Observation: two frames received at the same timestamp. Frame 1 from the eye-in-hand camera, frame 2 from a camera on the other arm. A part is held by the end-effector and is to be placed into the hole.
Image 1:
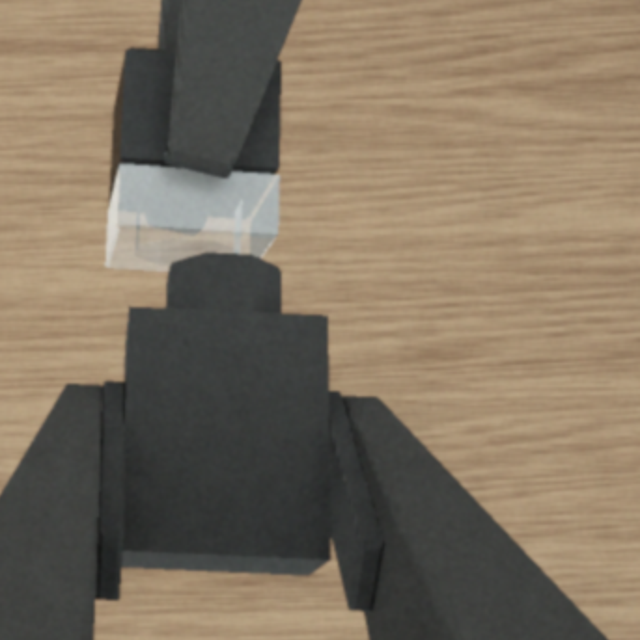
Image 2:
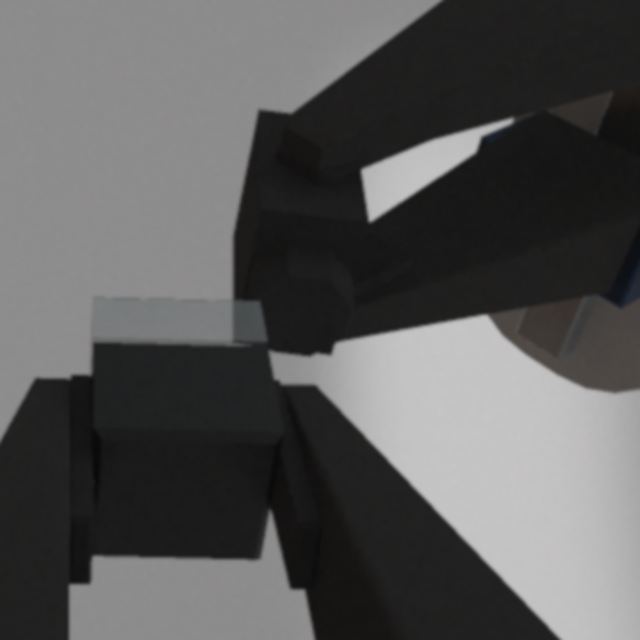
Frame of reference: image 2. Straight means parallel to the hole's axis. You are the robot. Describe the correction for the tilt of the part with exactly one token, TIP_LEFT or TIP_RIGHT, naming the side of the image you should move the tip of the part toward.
TIP_RIGHT

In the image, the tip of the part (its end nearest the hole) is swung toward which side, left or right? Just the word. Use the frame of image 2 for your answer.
left

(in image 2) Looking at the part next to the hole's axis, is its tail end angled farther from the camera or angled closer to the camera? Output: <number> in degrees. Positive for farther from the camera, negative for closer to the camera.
1

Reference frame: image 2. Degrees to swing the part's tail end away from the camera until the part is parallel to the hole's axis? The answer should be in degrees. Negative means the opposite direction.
-1
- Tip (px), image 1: [223, 272]
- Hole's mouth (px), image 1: [187, 253]
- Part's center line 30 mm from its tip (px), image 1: [219, 529]
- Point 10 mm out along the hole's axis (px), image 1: [184, 329]
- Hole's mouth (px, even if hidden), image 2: [169, 361]
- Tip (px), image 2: [300, 317]
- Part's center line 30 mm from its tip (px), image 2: [291, 193]
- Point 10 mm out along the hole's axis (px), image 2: [165, 312]
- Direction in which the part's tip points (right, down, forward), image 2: [-0.11, 0.62, -0.77]
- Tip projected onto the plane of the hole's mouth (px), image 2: [307, 351]
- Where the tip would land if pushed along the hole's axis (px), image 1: [224, 216]
